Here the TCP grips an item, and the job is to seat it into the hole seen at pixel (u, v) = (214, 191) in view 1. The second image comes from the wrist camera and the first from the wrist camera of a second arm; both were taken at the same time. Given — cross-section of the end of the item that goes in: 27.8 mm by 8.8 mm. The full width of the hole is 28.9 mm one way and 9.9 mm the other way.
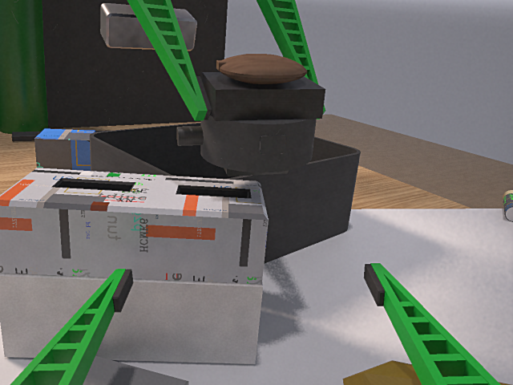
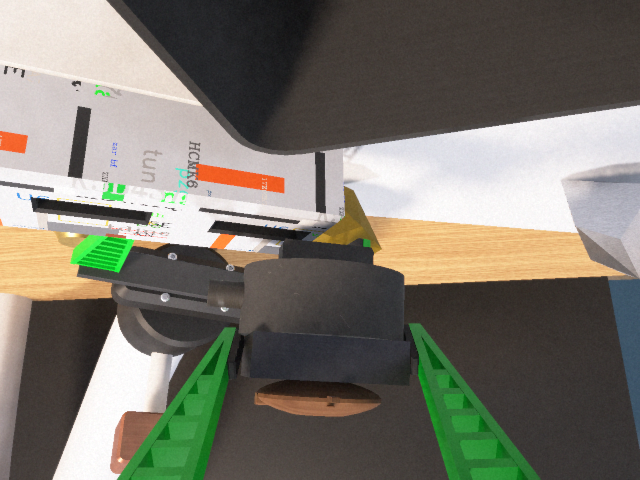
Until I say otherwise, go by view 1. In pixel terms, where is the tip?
[255, 171]

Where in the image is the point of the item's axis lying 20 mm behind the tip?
[258, 127]

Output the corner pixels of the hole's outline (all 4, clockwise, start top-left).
[180, 185], [248, 189], [249, 197], [178, 193]

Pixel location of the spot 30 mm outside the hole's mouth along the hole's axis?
[218, 120]

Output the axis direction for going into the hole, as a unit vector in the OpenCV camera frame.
[-0.08, 0.94, 0.34]

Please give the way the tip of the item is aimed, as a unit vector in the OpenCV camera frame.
[-0.05, 0.90, 0.42]

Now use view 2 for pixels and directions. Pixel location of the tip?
[326, 246]

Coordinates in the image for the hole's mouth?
[259, 232]

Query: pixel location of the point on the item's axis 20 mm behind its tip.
[322, 311]

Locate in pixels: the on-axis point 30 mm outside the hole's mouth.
[257, 326]

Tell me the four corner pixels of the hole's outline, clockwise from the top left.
[218, 221], [307, 232], [296, 241], [210, 231]

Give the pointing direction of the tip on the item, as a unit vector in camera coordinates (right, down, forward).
[0.05, -0.97, 0.24]

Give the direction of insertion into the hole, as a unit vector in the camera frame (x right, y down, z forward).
[-0.02, -0.95, 0.31]

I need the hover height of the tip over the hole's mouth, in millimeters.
6.2 mm

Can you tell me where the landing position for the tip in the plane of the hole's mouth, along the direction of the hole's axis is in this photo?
[325, 227]

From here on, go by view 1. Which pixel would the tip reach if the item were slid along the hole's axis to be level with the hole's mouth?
[254, 184]

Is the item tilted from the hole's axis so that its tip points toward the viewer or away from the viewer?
Away

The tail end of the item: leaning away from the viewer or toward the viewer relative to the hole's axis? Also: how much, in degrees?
Toward, 5.5°

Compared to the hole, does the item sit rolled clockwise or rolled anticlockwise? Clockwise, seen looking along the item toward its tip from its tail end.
Anticlockwise

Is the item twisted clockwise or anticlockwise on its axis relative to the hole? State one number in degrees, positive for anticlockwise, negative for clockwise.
11.4

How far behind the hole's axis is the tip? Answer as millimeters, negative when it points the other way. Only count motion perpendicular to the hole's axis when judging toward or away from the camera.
13.0

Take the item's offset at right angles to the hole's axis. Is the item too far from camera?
Yes

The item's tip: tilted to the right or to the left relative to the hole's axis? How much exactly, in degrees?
Right, 1.8°

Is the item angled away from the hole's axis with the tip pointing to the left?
No

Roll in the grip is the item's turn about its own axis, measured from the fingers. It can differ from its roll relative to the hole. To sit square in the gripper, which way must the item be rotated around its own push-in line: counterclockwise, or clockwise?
It must be rotated counterclockwise, by 12.4 degrees.

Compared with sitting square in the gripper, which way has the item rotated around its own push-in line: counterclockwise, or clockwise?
It has rotated clockwise, by 12.4 degrees.

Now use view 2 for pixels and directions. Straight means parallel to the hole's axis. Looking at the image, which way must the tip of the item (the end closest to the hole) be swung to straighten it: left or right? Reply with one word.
left

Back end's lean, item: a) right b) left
b
